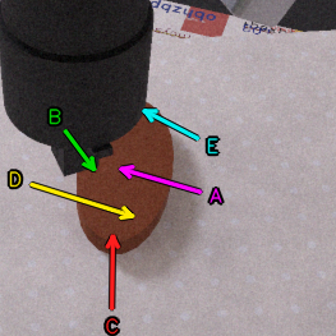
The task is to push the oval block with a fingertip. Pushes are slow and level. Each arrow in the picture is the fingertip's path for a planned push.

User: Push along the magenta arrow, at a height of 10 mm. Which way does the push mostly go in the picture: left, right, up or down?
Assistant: left

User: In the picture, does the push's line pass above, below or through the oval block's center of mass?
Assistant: Through it

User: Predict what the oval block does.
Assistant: It slides along with almost no turn.
